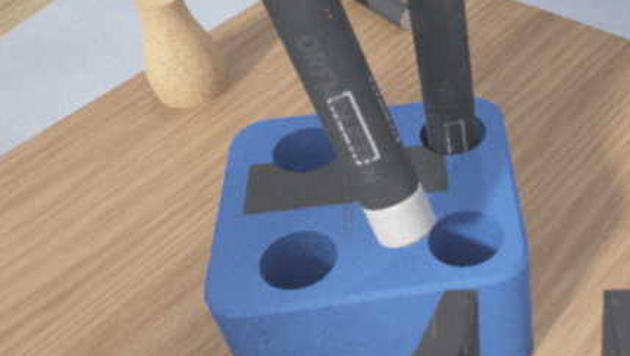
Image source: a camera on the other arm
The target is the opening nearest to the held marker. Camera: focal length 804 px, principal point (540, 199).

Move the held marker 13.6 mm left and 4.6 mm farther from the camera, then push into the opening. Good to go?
Not yet. That move goes the wrong way. Swing the held marker's top 12° right and 16° closer to the camera, pivoting on its bottom. Shift the held marker 13.6 mm right and 4.6 mm farther from the camera. Then slide it straight in.
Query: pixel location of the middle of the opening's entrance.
(465, 238)
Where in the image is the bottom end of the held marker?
(408, 231)
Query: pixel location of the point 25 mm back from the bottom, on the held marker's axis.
(367, 142)
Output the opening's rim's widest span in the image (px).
76
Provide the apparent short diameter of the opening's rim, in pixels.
56
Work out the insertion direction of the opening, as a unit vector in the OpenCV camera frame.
[0.02, 0.71, 0.71]
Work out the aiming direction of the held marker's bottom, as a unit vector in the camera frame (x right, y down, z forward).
[0.28, 0.81, 0.51]
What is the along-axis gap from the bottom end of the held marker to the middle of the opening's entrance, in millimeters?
10.7
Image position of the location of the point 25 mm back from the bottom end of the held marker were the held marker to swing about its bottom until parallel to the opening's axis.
(392, 153)
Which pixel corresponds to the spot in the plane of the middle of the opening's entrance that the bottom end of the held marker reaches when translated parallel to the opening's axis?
(414, 260)
